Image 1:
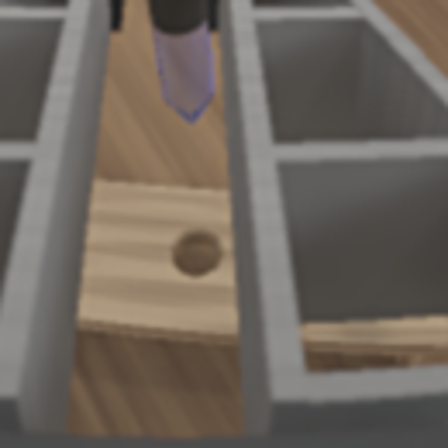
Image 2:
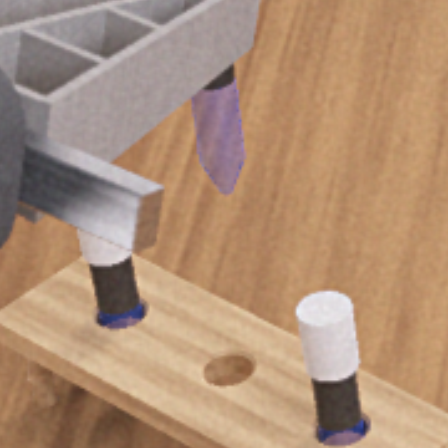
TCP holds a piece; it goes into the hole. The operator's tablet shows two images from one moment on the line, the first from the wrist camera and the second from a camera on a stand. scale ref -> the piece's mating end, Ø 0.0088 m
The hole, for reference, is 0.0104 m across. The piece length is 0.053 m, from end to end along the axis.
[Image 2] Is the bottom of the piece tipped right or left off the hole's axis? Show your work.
Bottom at (226, 192)
20 mm back along its center line: (215, 105)
If it were straight, that would be at (212, 106)
The difference has a component of 3.4 px right
At about 5.33 px/mm, that's 3.4 / 5.33 = 0.6 mm
Its rear end leans asin(0.6 / 20) = 2° that way, so its bottom points left
=> left
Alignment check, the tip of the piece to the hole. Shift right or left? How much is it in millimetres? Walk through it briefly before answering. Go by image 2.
Bottom at (226, 192), hole at (227, 367)
Gap along the axis ≈ 41.9 mm
Pushed straight in, it lands at (254, 358)
Its miss has a component of 27.7 px right
Scale that way ≈ 4.98 px/mm
Offset = 27.7 / 4.98 = 5.6 mm
=> left, 5.6 mm
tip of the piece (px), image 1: (191, 118)
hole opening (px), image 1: (196, 253)
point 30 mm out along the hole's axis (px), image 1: (181, 179)
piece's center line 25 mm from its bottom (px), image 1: (179, 20)
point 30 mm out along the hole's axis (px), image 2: (207, 250)
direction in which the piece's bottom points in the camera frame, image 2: [0.00, 0.81, 0.59]
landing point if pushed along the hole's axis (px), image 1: (210, 232)
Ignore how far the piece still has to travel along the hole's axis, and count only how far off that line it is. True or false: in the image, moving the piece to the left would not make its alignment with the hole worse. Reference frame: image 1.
True
